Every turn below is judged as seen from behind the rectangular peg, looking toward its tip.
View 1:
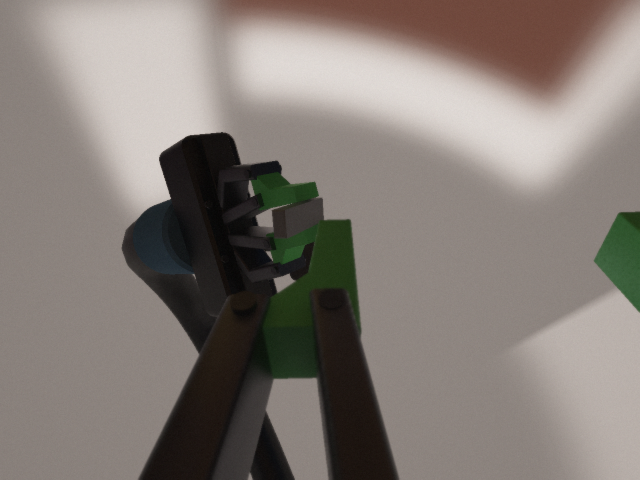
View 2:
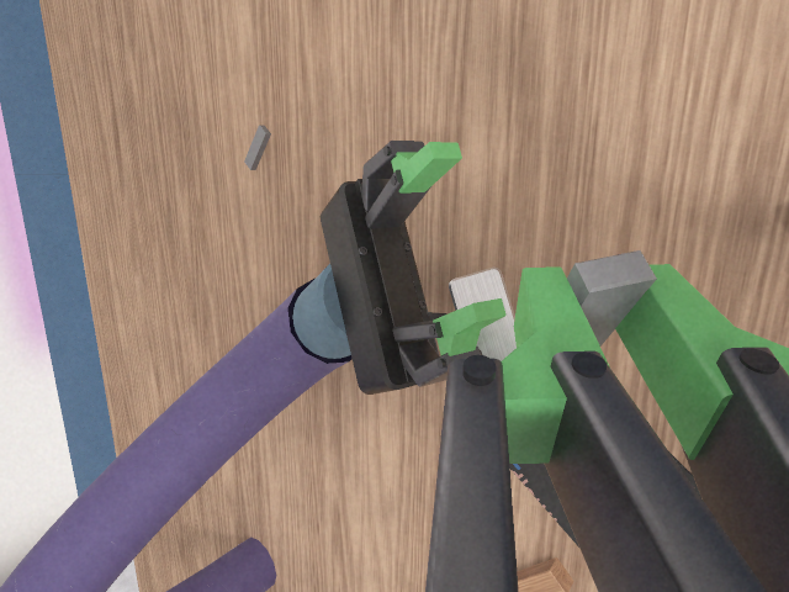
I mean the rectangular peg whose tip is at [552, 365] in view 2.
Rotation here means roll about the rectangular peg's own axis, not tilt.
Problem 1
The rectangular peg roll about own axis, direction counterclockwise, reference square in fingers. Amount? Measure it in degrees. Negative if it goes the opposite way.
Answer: +12

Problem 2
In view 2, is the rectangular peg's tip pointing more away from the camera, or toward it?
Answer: away
